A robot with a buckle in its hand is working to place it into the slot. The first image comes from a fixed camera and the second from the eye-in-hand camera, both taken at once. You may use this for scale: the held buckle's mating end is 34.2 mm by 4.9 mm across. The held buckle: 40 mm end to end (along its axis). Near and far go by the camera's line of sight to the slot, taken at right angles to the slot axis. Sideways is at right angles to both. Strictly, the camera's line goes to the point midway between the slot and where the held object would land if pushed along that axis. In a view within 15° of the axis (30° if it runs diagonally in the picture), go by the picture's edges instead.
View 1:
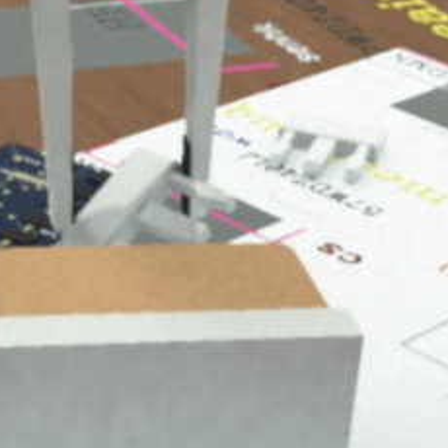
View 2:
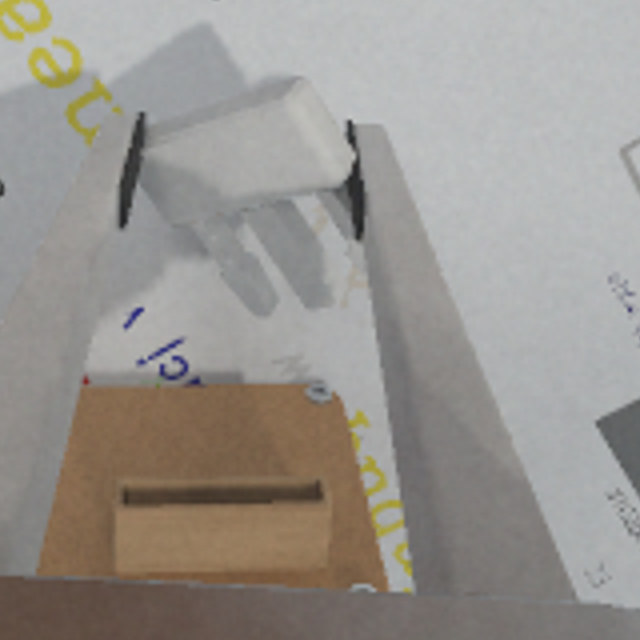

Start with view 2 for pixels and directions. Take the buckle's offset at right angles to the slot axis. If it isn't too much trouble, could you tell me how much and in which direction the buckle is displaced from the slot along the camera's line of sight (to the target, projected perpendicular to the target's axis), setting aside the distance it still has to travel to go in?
9 mm away from the camera
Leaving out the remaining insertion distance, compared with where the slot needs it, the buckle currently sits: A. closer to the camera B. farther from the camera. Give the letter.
B
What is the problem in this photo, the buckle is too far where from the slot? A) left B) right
B
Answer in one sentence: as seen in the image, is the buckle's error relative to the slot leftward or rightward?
Its error is rightward.
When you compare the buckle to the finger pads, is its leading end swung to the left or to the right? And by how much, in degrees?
Right, 34 degrees
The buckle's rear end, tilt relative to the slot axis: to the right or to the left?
Left
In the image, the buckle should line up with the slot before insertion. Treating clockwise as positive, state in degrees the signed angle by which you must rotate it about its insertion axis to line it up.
-34°
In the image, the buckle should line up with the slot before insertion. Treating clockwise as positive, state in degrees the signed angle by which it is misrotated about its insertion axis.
+34°
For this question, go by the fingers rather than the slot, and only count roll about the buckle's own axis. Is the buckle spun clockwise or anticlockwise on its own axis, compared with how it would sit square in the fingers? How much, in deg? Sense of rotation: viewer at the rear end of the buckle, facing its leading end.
Clockwise, 29 degrees
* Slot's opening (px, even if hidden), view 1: x=172, y=276
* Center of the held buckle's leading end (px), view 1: x=202, y=238
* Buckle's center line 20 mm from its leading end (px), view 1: x=151, y=216
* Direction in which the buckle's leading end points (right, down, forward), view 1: [0.70, 0.30, -0.65]
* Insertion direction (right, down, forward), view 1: [0.18, 0.42, -0.89]
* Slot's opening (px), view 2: x=223, y=491
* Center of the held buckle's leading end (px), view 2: x=329, y=299
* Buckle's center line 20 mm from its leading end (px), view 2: x=268, y=209
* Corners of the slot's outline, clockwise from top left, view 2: x=123, y=481, x=320, y=478, x=324, y=502, x=121, y=505
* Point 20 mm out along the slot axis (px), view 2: x=227, y=397
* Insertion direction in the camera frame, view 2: [-0.04, 0.94, 0.35]
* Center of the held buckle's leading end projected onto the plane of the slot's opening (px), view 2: x=315, y=463
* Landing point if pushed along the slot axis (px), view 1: x=232, y=296
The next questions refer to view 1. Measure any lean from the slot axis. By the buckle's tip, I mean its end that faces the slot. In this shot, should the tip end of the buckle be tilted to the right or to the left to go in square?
It should be tilted to the left.
